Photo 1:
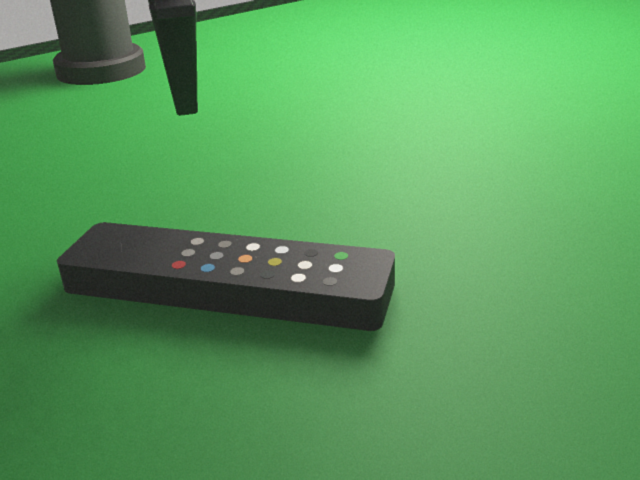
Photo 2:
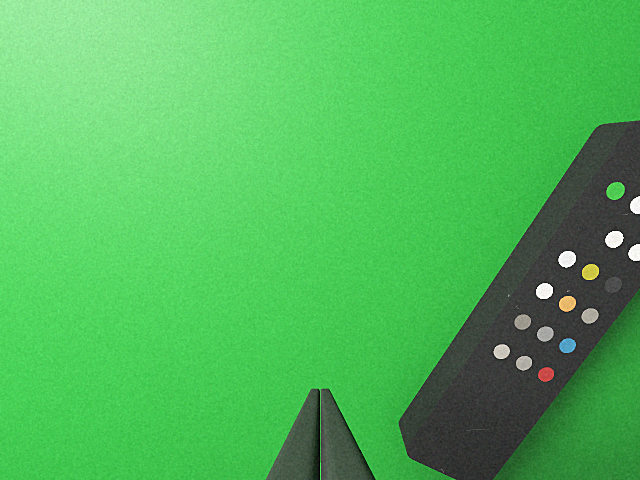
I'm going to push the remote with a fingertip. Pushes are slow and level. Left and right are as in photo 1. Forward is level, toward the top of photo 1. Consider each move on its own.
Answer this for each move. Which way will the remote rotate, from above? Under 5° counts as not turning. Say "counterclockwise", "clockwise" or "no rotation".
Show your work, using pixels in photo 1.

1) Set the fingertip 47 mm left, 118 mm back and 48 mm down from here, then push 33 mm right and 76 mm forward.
Center of mass: [225, 271]
Path: [69, 292] to [163, 217]
Looking along the push, its line passes 60 mm left of the center of mass.
Pushing on the left turns it clockwise.
Answer: clockwise

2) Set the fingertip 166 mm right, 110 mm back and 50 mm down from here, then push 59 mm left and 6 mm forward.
Center of mass: [225, 271]
Path: [492, 271] to [375, 268]
Looking along the push, its line passes 1 mm right of the center of mass.
That leaves almost no lever to turn it.
Answer: no rotation

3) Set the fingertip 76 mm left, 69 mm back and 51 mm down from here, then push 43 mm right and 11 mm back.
Center of mass: [225, 271]
Path: [44, 248] to [115, 255]
The line of the push goes through the center of mass.
That leaves almost no lever to turn it.
Answer: no rotation
